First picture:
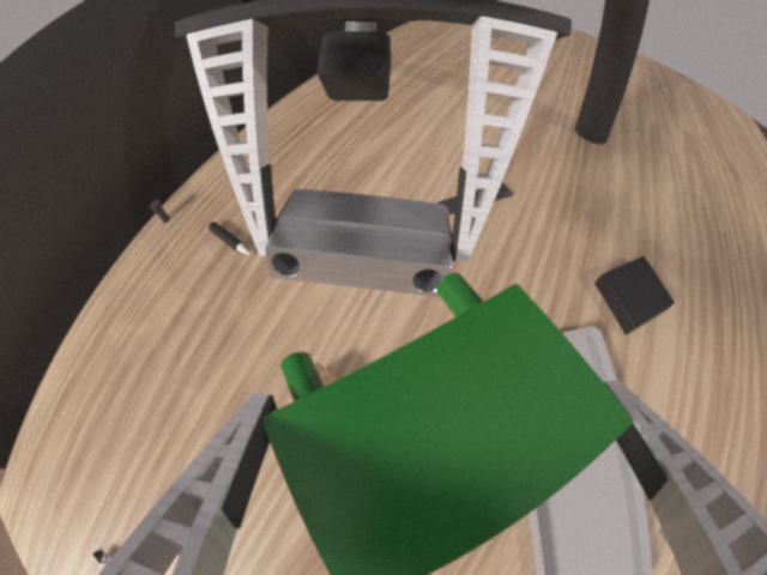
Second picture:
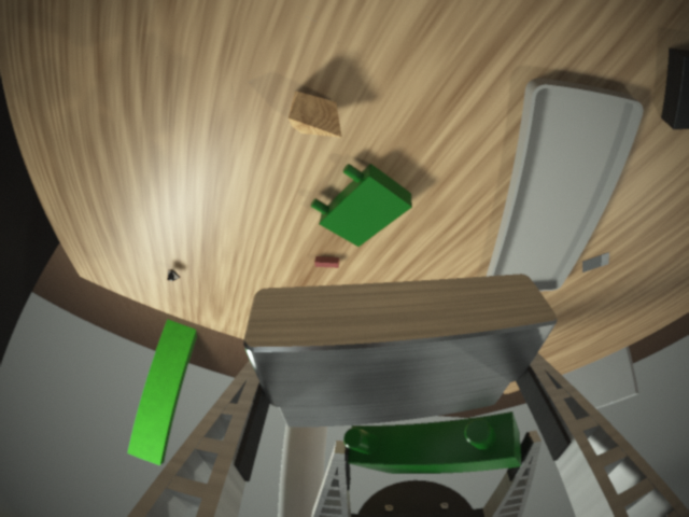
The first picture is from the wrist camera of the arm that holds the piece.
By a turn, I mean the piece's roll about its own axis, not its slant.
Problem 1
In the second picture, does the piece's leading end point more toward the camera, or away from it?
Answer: toward
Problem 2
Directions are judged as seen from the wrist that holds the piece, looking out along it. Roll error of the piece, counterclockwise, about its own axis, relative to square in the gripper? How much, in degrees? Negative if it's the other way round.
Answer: +5
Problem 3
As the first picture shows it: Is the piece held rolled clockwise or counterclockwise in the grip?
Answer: counterclockwise
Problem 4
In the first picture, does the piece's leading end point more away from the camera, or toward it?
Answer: away
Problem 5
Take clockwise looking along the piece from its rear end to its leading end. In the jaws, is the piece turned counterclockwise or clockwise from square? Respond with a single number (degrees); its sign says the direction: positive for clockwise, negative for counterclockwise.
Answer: -5
